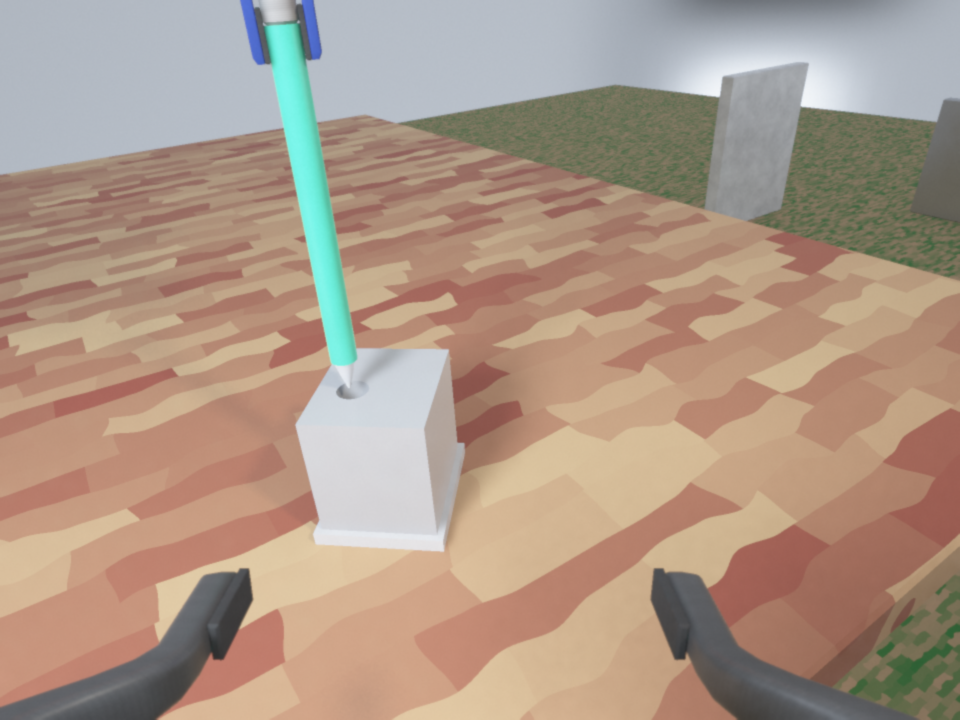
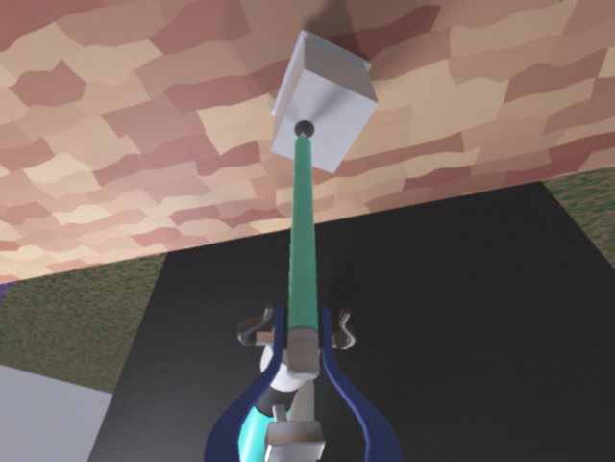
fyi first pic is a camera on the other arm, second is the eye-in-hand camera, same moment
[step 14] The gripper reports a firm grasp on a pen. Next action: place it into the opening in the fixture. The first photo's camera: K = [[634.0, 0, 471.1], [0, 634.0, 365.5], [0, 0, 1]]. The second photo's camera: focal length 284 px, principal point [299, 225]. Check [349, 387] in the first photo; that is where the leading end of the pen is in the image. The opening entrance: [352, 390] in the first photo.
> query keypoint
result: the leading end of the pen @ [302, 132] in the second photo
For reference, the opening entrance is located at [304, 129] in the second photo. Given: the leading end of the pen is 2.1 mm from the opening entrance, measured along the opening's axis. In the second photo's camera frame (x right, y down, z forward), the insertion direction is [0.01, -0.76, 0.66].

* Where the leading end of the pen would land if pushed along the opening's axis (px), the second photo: [302, 130]
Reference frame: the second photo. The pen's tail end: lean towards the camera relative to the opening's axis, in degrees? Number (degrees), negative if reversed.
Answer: 0
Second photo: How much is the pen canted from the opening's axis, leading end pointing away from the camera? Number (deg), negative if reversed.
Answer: 0
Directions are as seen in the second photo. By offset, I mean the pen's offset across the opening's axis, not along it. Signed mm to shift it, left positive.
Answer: -1 mm
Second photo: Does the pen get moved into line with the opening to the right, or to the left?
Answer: right
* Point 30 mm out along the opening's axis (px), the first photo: [340, 326]
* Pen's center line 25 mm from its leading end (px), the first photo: [339, 334]
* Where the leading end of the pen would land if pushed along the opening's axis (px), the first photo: [350, 391]
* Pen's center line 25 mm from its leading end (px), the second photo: [302, 154]
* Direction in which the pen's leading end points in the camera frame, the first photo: [0.06, 0.85, 0.52]
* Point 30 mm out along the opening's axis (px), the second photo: [304, 156]
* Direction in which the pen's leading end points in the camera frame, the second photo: [0.01, -0.76, 0.65]
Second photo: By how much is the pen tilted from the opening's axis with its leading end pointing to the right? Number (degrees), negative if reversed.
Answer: 0
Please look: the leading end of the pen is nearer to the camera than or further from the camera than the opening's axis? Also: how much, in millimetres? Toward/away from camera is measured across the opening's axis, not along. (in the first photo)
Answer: 1 mm nearer
